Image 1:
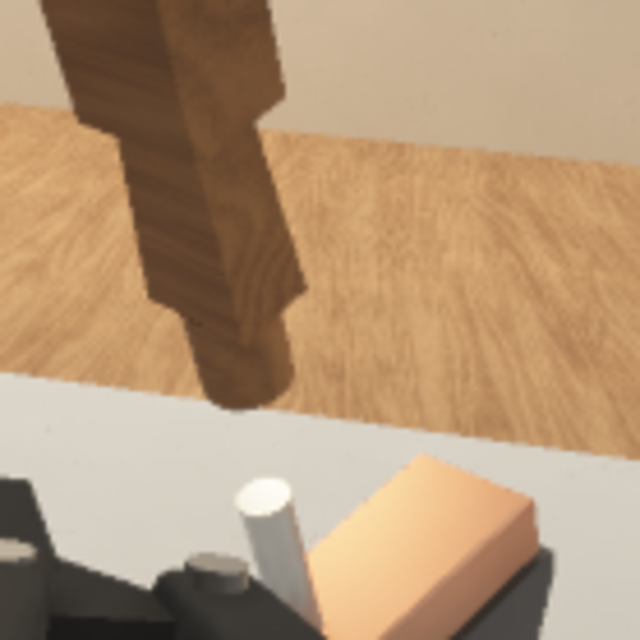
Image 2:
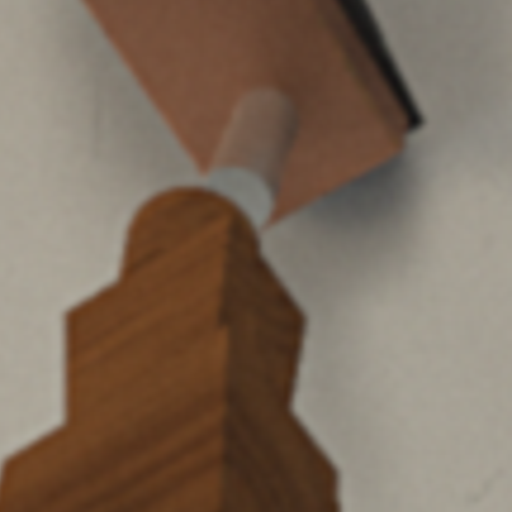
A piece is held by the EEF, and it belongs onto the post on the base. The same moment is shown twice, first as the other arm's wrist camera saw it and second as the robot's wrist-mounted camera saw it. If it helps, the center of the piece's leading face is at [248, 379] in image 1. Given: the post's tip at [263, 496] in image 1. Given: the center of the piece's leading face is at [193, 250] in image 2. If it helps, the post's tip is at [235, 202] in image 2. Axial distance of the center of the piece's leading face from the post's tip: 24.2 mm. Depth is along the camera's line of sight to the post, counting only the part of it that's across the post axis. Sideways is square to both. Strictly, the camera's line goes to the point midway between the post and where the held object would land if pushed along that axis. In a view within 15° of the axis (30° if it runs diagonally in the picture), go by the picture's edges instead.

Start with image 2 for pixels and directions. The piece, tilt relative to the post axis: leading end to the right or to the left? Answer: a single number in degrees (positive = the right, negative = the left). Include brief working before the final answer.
Leading end at [193, 250]
50 mm back along its center line: [174, 456]
If it were straight, that would be at [108, 454]
The difference has a component of 61.5 px to the right
At about 11.1 px/mm, that's 61.5 / 11.1 = 5.5 mm
Its tail end leans asin(5.5 / 50) = 6° that way, so its leading end points to the left
Final answer: -6
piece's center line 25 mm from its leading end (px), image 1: [218, 261]
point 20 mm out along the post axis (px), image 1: [239, 409]
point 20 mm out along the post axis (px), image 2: [212, 260]
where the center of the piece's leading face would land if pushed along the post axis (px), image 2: [223, 180]
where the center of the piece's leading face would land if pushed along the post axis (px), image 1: [276, 486]

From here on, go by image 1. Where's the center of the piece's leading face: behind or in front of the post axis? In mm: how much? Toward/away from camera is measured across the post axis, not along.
1.7 mm behind

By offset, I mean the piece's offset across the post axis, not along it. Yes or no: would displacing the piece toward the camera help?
Yes
